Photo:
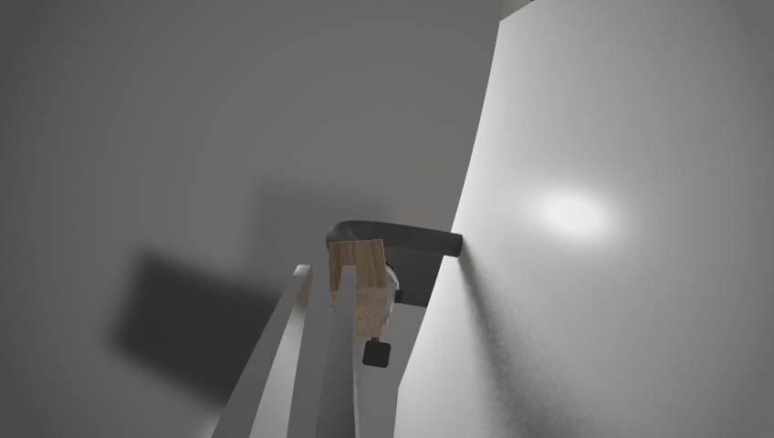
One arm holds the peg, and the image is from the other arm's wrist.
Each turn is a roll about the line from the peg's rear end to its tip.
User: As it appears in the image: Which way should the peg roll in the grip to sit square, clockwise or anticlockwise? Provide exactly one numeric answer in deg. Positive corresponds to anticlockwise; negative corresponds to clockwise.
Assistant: -16
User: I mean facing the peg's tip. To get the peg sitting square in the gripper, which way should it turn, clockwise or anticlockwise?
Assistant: Clockwise
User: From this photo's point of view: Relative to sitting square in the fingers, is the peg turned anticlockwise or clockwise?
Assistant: Anticlockwise
